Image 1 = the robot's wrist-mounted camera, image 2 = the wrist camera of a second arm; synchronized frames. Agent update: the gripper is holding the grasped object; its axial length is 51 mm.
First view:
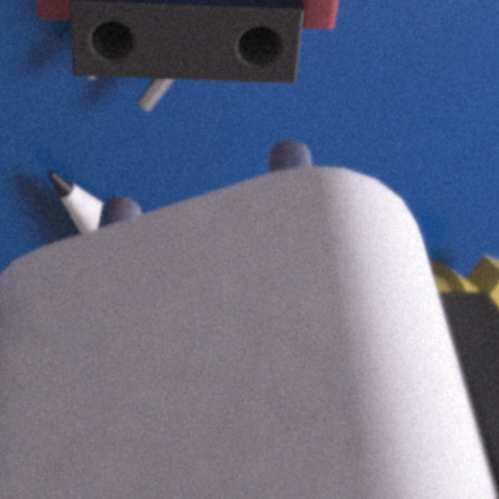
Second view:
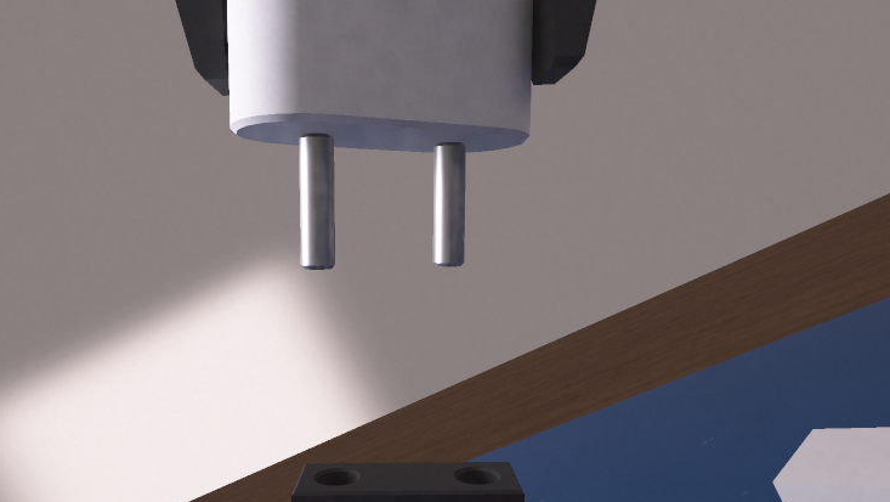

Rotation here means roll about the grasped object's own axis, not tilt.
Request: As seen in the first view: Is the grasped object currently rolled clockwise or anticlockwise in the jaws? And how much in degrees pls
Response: Anticlockwise, 22 degrees
